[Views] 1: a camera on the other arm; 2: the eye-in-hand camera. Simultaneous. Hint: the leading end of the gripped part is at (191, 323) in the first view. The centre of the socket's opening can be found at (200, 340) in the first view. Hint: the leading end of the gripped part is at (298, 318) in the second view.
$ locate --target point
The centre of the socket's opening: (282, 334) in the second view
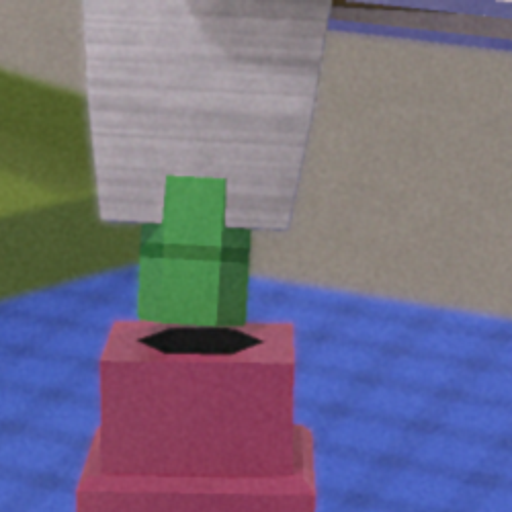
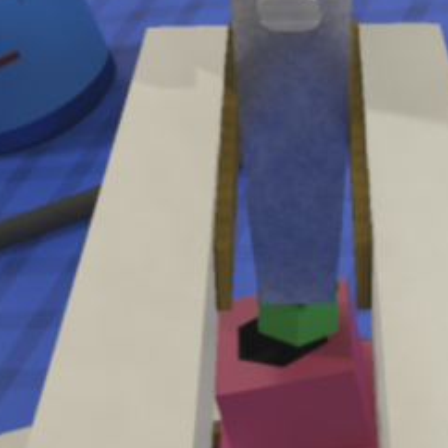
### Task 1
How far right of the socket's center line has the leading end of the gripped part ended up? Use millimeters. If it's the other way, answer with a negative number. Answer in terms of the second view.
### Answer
1.6

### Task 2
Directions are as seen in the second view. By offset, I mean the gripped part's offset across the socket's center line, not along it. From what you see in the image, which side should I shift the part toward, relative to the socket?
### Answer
The left

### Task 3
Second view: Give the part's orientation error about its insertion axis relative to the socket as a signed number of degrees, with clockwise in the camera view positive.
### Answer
2°

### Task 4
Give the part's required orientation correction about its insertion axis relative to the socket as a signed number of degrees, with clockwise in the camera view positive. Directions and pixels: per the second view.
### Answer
-2°

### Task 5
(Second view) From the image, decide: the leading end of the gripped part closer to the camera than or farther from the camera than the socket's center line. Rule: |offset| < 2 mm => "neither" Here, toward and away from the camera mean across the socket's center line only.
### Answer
neither

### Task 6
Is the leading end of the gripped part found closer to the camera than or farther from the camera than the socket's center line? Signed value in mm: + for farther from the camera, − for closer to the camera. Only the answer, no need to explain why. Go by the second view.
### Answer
0.4

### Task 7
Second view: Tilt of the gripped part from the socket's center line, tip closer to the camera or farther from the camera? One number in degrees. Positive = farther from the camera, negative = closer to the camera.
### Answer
4

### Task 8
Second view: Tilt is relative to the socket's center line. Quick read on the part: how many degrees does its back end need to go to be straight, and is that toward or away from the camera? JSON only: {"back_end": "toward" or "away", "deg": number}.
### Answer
{"back_end": "away", "deg": 4}
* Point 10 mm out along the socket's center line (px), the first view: (200, 186)
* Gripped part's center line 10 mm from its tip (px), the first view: (199, 168)
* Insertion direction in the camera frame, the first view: [-0.01, 0.94, 0.35]
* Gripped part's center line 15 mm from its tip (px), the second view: (295, 163)
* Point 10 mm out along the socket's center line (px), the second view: (254, 233)
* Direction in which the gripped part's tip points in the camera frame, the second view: [0.02, 0.85, 0.52]
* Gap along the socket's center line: 0.8 mm
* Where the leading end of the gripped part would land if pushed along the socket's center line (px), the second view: (300, 326)
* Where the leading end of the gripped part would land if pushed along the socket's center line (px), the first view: (191, 335)
